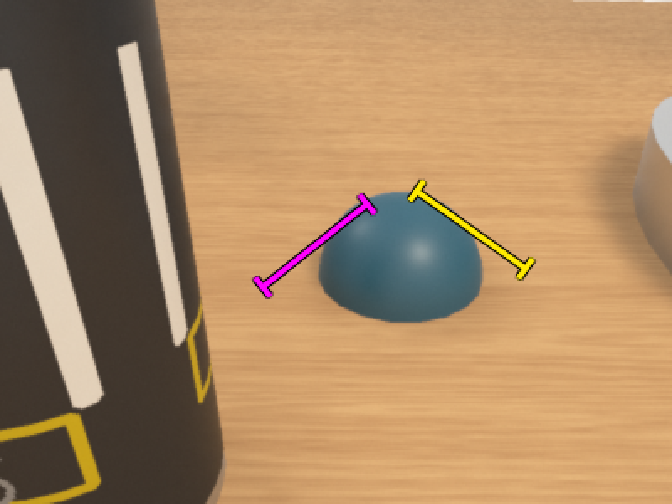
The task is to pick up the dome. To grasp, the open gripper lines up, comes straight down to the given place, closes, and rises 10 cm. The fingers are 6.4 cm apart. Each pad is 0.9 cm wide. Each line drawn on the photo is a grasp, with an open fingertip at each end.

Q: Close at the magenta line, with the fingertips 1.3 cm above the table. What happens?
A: A finger catches its edge, and pushes it aside.
